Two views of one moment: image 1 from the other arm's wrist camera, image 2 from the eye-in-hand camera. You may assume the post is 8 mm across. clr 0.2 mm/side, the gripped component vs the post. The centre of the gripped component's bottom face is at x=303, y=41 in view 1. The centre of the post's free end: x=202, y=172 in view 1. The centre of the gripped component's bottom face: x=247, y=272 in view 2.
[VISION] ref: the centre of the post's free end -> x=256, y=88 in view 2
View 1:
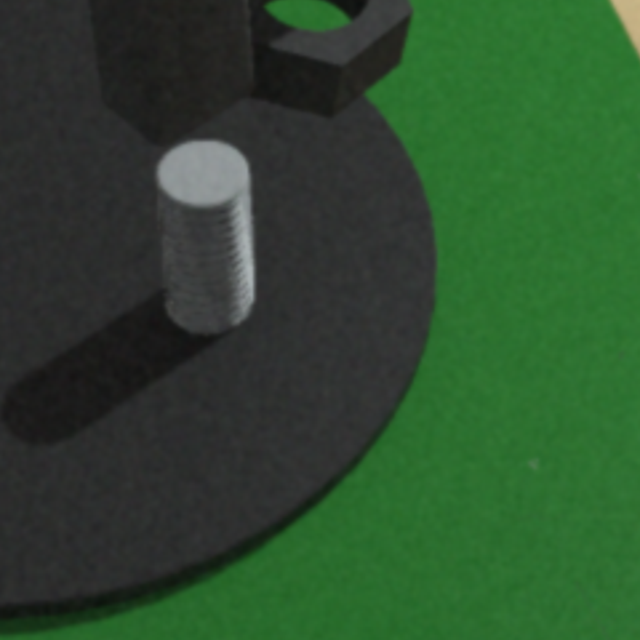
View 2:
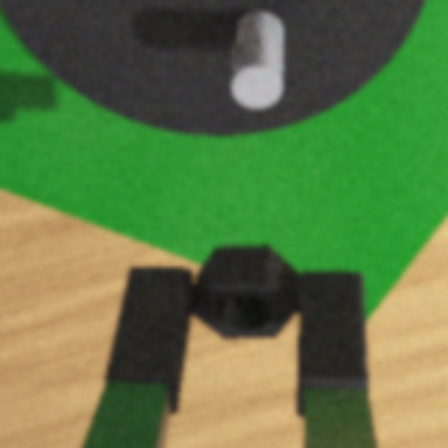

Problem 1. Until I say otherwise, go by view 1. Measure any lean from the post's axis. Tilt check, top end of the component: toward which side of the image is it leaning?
Right
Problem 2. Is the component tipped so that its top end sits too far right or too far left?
right
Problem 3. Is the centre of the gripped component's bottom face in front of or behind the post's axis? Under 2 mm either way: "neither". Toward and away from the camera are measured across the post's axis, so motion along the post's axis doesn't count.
in front
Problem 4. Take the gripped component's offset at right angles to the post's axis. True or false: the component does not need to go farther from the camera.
False
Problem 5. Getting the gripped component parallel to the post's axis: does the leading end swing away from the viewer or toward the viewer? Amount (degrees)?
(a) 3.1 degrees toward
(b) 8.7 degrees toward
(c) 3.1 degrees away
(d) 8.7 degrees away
b
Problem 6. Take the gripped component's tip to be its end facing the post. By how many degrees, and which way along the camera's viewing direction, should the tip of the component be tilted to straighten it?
8.7° toward the camera
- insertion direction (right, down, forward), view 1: [-0.07, 0.72, 0.69]
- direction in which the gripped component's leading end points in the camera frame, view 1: [-0.20, 0.60, 0.77]
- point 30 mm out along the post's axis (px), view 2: x=248, y=213
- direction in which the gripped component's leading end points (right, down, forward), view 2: [0.02, -0.71, 0.71]
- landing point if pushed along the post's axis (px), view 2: x=253, y=160
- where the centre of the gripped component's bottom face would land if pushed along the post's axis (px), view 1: x=306, y=268
